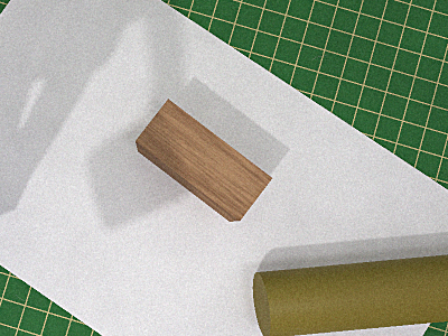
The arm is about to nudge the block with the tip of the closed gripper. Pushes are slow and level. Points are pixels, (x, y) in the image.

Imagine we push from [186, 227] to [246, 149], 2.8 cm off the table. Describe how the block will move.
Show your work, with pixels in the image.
In the image, it goes mostly up.
The center of mass is at [200, 163].
The push's line passes right of the center of mass.
Pushing up, right of the center of mass, turns it counterclockwise.
Answer: It slides, and turns counterclockwise by about 55° (seen from above).
